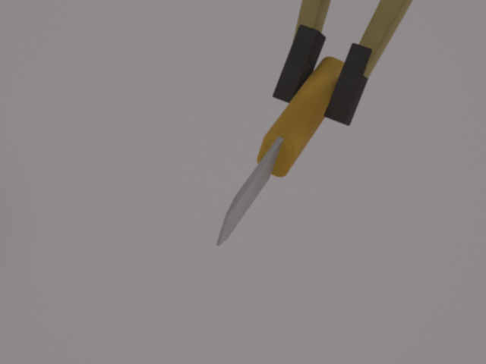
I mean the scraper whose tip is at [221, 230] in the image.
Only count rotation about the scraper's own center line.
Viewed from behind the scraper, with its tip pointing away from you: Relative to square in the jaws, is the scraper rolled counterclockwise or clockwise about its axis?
counterclockwise
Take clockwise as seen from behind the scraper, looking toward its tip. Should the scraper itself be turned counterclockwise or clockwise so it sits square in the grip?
clockwise
